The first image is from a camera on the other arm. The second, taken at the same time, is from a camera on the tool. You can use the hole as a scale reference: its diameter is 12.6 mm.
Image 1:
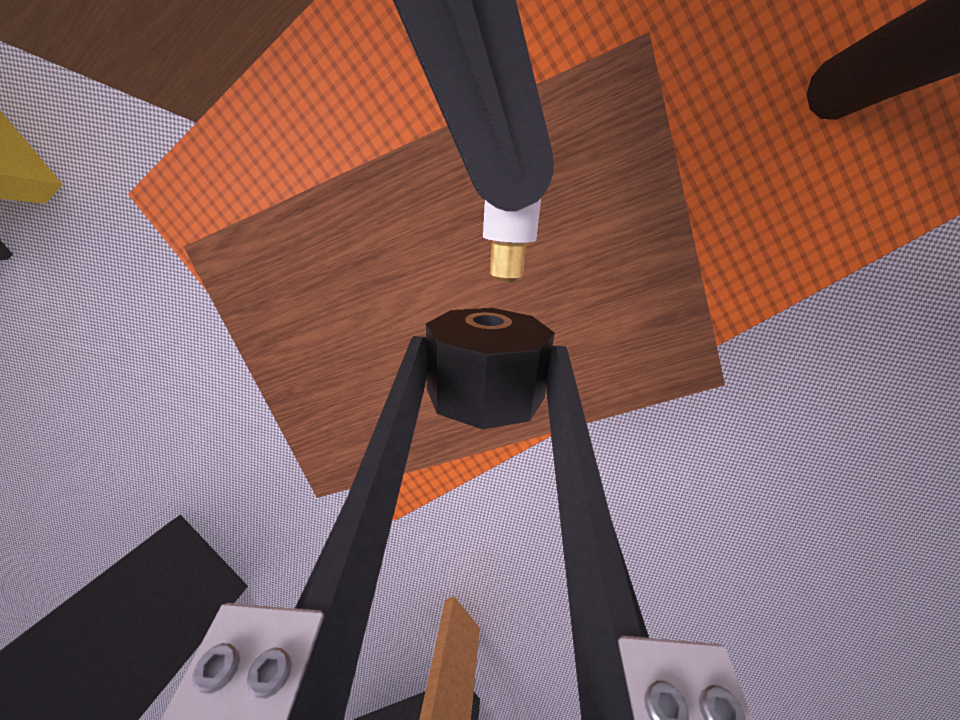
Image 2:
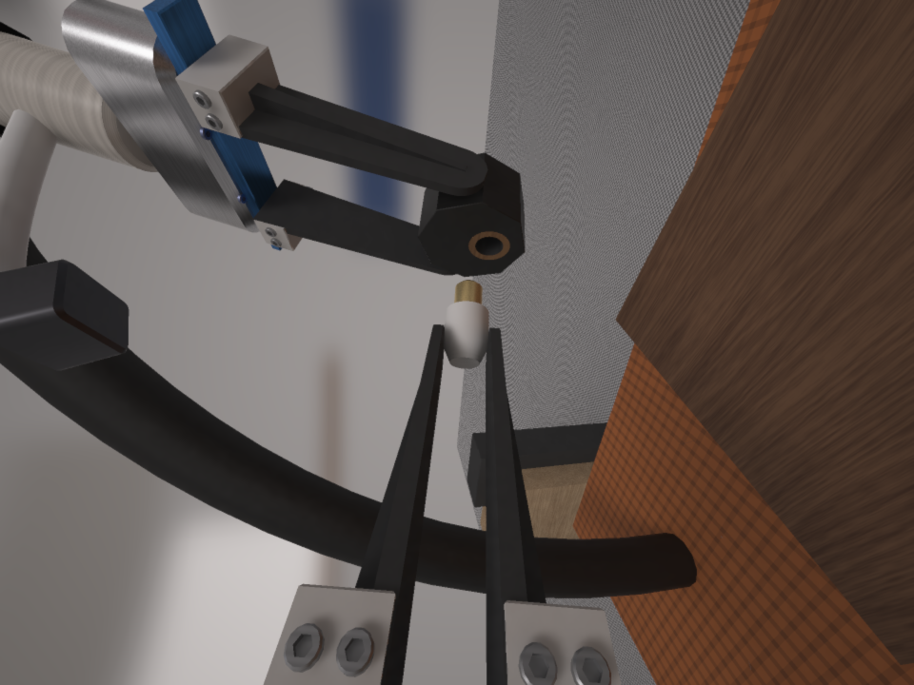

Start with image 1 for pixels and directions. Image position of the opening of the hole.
(488, 320)
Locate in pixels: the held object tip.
(506, 279)
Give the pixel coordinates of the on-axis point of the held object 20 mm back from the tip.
(511, 219)
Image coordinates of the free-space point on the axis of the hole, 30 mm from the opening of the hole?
(493, 242)
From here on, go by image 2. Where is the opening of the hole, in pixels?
(489, 246)
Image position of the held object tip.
(469, 285)
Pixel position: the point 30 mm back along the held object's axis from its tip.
(465, 347)
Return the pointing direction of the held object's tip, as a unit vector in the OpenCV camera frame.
[0.06, -0.90, 0.43]
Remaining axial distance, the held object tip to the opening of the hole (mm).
18.7 mm
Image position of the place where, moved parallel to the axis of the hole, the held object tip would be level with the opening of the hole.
(471, 251)
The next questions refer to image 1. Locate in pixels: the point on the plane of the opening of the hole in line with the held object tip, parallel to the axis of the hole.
(501, 327)
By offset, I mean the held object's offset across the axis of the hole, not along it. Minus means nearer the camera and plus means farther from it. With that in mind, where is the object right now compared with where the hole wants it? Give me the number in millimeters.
-7.3 mm
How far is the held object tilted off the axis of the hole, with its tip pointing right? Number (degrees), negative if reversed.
0.0
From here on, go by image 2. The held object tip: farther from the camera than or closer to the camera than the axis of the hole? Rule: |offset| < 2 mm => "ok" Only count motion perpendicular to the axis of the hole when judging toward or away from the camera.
farther
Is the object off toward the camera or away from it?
away
